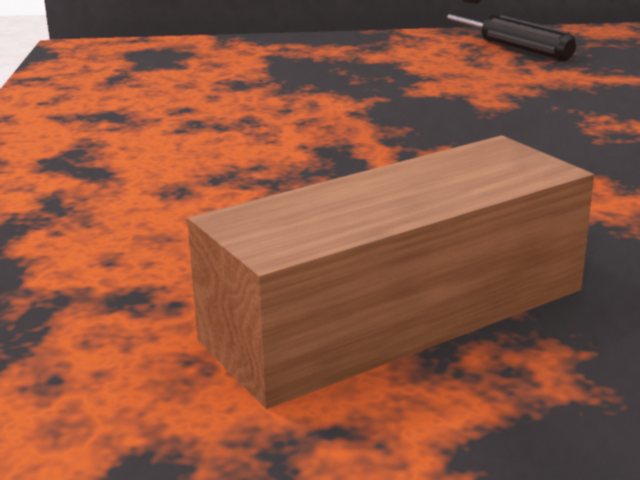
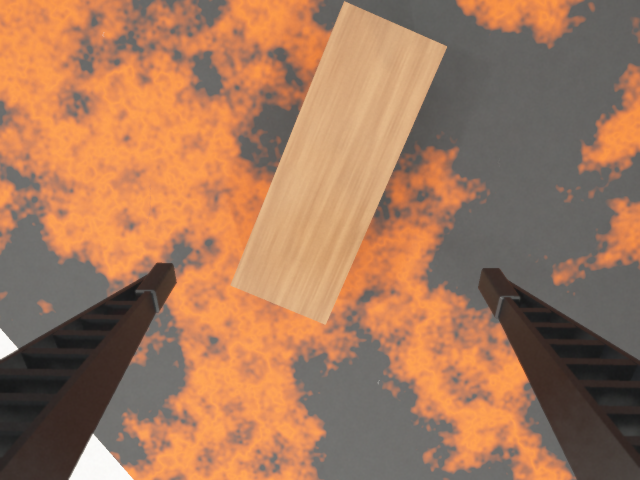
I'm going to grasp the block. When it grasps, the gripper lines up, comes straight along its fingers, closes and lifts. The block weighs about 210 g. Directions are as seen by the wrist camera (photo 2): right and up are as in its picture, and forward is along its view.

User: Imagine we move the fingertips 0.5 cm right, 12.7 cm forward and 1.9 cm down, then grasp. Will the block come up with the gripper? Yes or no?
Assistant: No
